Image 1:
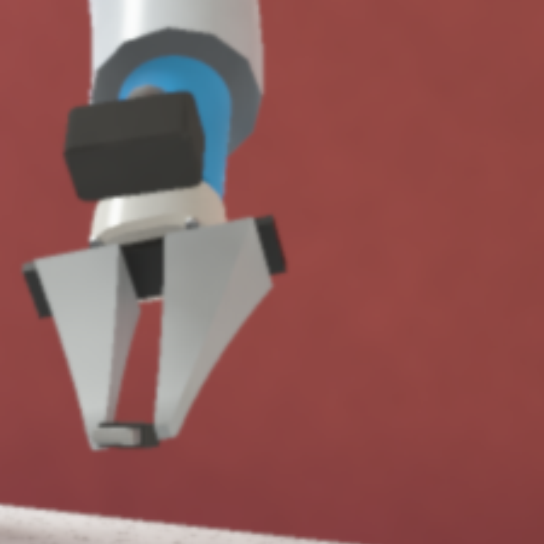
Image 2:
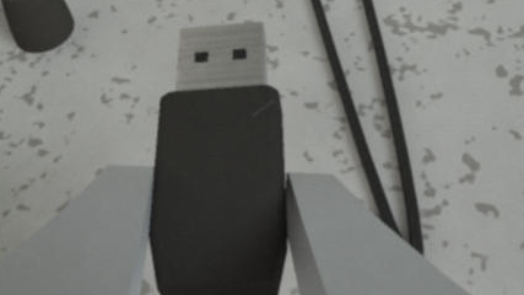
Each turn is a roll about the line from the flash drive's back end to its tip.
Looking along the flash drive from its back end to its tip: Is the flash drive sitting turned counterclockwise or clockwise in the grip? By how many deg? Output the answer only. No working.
Counterclockwise, 12°

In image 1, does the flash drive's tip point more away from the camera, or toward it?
Toward

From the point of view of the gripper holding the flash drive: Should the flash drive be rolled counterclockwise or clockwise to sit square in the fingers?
Clockwise
